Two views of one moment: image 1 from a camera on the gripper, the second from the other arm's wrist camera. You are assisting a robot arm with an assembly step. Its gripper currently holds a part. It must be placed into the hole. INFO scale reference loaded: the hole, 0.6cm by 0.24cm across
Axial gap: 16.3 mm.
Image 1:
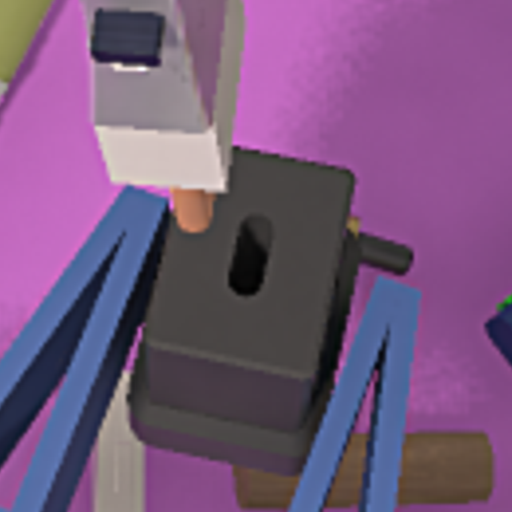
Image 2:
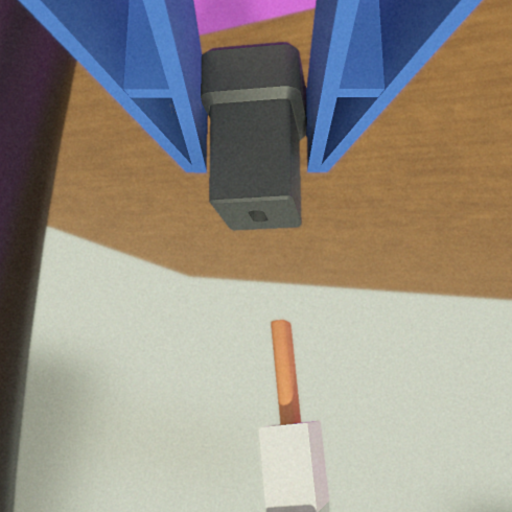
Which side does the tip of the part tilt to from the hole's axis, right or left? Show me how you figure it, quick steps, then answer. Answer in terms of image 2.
Tip at x=280, y=322
20 mm back along its center line: x=295, y=470
If it were straight, that would be at x=283, y=471
The difference has a component of 12.3 px right
At about 7.49 px/mm, that's 12.3 / 7.49 = 1.6 mm
Its back end leans asin(1.6 / 20) = 5° that way, so its tip points left
Answer: left
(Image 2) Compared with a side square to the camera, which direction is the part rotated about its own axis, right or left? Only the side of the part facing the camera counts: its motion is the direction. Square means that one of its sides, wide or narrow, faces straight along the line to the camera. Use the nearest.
left
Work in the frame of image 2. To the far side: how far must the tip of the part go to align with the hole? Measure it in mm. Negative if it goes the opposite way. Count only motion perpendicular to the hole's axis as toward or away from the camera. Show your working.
Image 2: tip at x=280, y=322, hole at x=258, y=216
Image 1: tip at x=198, y=190, hole at x=251, y=255
Let g be the gap along the axis, d the offset away from image 2's camera, and s the offset to the right in image 2
s ≈ 3.1 mm
In image 2 it looks 14.9 mm out along the axis: 0.96 g + 0.29 d = 14.9
In image 1 it looks 3.7 mm out along the axis: 0.31 g + 0.92 d + 0.25 s = 3.7
Solving: g = 16.2 mm, d = -2.3 mm
Answer: 2.3
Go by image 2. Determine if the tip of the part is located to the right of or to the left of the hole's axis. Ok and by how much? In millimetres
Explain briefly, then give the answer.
Tip at x=280, y=322, hole at x=258, y=216
Gap along the axis ≈ 16.3 mm
Pushed straight in, it lands at x=279, y=211
Its miss has a component of 20.8 px right
Scale that way ≈ 6.73 px/mm
Offset = 20.8 / 6.73 = 3.1 mm
Answer: right, 3.1 mm
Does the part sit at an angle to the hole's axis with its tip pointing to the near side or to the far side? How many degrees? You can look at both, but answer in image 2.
far side, 1 degree
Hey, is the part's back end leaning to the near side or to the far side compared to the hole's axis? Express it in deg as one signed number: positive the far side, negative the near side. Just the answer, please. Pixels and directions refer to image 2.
-1
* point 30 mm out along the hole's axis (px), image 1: x=265, y=89
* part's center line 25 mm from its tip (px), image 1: x=162, y=20
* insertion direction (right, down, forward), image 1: [0.02, 0.31, 0.95]
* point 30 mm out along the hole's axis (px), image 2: x=260, y=422
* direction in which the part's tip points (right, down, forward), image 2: [-0.10, -0.96, 0.25]
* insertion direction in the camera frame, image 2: [-0.01, -0.97, 0.23]
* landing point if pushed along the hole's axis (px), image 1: x=196, y=271
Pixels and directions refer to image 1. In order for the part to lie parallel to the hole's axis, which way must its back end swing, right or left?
right
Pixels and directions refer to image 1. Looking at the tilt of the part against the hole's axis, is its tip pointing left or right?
right
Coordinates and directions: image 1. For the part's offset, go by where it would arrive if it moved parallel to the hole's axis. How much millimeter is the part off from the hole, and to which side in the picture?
3.7 mm to the left
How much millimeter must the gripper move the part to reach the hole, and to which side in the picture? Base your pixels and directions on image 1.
3.7 mm to the right
